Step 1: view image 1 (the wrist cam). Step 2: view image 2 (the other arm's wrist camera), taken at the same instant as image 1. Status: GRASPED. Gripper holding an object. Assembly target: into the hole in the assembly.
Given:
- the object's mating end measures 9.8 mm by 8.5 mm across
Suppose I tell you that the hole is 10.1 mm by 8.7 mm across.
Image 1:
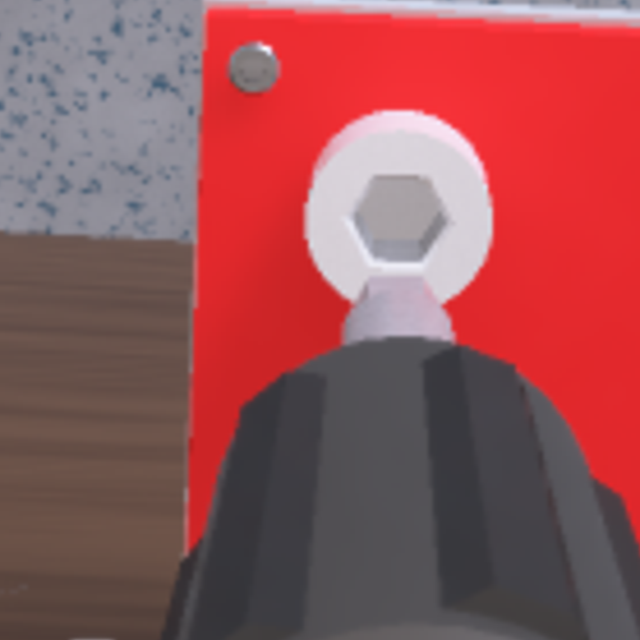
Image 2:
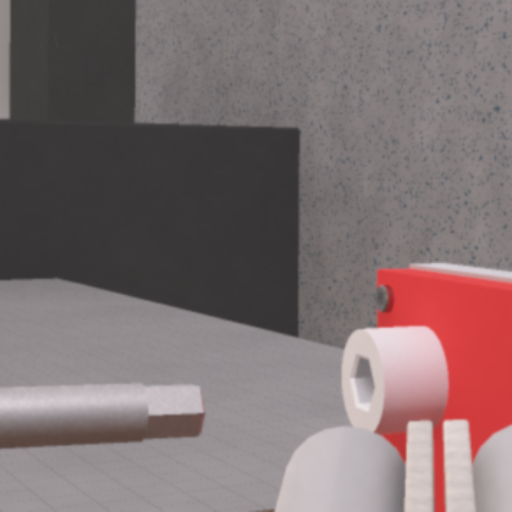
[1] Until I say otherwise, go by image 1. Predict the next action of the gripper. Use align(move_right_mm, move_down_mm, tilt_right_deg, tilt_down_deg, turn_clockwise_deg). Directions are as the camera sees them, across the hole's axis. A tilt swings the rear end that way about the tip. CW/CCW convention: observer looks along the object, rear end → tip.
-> align(0.3, -2.8, 0, 2, 4)
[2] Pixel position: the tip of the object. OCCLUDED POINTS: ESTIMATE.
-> [397, 320]
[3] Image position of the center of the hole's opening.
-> [399, 222]
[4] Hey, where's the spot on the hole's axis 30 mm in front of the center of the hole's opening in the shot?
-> [400, 288]
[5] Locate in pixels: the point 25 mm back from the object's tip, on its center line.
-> [399, 384]
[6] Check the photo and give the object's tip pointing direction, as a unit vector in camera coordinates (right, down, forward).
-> [0.00, -0.14, 0.99]
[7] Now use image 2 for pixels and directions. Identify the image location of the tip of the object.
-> [198, 410]
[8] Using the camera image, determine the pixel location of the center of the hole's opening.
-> [362, 382]
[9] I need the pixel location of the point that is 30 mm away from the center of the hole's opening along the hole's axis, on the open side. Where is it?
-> [203, 393]
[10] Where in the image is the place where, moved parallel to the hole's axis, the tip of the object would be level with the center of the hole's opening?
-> [361, 397]
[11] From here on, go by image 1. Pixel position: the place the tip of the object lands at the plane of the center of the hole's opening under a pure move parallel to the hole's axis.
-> [396, 248]
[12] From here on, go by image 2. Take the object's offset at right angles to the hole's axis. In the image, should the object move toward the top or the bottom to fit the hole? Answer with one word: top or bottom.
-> top
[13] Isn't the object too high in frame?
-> No
